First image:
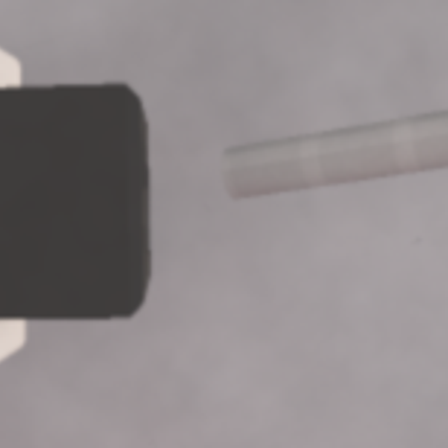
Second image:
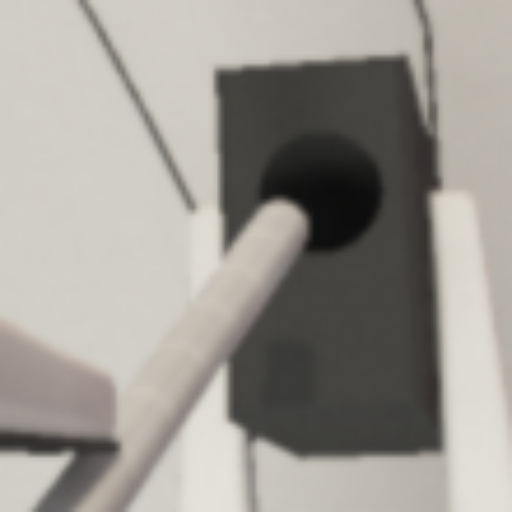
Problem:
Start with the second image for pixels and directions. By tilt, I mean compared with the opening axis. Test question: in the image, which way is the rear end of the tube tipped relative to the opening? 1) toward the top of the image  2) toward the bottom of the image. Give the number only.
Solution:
2
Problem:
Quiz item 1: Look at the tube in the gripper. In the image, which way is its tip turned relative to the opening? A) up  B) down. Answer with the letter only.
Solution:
A
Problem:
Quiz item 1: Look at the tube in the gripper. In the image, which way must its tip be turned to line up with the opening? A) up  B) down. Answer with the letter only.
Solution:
B
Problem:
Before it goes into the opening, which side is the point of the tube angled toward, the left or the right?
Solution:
It's angled toward the right.
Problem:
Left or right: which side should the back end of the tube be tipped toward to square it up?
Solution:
Right
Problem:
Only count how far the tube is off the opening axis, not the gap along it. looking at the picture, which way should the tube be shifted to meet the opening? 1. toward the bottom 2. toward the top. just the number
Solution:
2
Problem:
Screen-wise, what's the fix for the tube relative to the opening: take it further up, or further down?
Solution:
Take it further up on the screen.
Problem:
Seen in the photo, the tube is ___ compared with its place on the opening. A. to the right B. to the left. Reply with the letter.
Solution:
B
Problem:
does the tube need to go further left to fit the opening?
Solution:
no
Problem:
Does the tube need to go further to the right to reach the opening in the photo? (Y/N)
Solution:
Y
